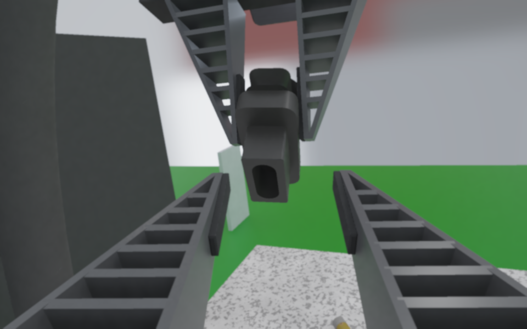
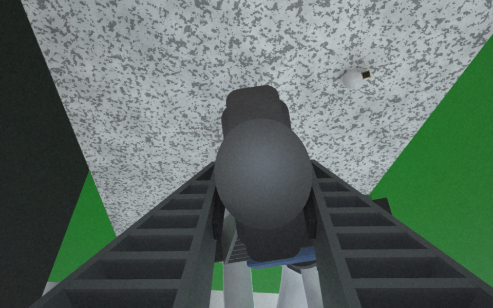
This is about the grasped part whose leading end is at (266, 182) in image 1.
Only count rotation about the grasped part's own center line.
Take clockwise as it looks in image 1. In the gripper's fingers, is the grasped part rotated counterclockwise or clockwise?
Clockwise
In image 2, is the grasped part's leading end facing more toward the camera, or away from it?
Away
